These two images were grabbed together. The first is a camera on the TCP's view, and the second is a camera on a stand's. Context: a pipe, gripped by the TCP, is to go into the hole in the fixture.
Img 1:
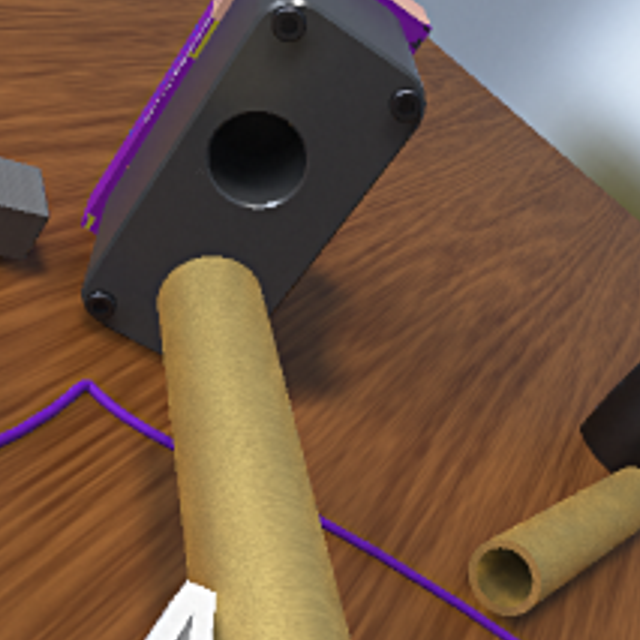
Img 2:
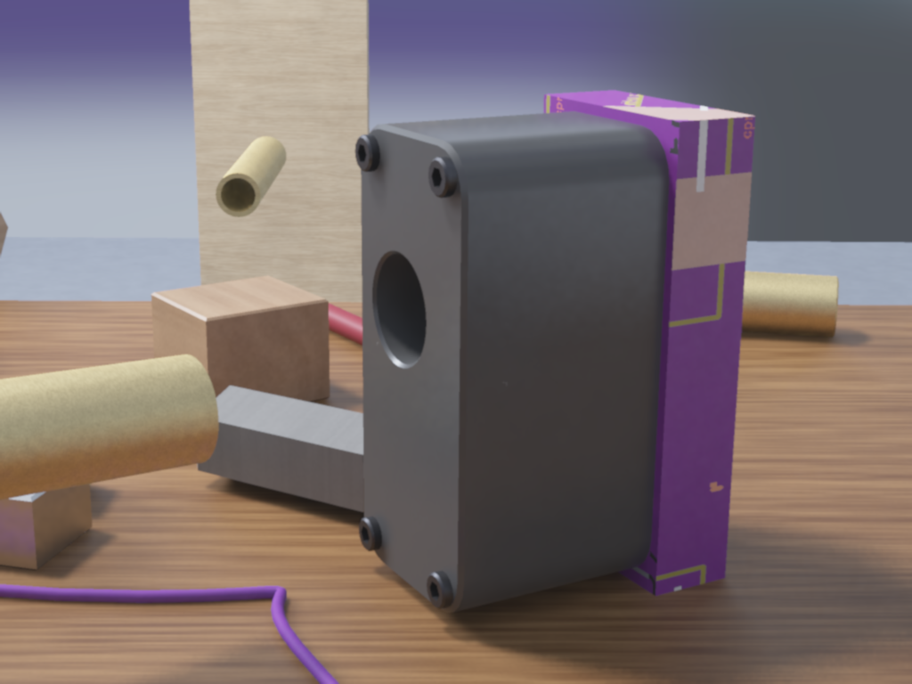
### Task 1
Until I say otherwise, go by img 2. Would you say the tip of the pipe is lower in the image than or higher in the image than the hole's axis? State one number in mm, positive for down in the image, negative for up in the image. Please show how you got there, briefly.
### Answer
Tip at [192, 408], hole at [398, 309]
Gap along the axis ≈ 38.3 mm
Pushed straight in, it lands at [395, 376]
Its miss has a component of 66.1 px down in the image
Scale that way ≈ 5.59 px/mm
Offset = 66.1 / 5.59 = 11.8 mm
Answer: 11.8
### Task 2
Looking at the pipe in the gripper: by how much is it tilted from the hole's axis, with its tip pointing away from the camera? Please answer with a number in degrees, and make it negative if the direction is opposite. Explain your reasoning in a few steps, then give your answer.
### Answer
If it were straight, the pipe would be seen about 72° from end-on
It's seen about 64° from end-on
Its tail end leans 72 - 64 = 8° closer to the camera, so its tip points farther from the camera
Answer: 8
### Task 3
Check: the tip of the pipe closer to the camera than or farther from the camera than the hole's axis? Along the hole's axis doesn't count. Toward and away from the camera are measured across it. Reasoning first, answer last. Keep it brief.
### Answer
Img 2: tip at [192, 408], hole at [398, 309]
Img 1: tip at [210, 301], hole at [257, 160]
Let g be the gap along the axis, d the offset away from img 2's camera, and s the offset downward in img 2
s ≈ 11.8 mm
In img 2 it looks 36.5 mm out along the axis: 0.9 g + 0.44 d - 0.01 s = 36.5
In img 1 it looks -7.9 mm across the axis (right is positive): -0.97 d - 0.24 s = -7.9
Solving: g = 38.1 mm, d = 5.2 mm
Answer: Farther
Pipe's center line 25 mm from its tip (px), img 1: [226, 387]
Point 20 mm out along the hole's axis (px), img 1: [256, 204]
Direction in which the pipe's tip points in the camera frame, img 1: [-0.19, -0.60, 0.77]
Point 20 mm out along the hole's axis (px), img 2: [294, 323]
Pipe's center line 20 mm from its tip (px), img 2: [79, 426]
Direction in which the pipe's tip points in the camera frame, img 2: [0.80, -0.12, 0.59]
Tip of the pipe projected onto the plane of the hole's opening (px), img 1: [218, 206]
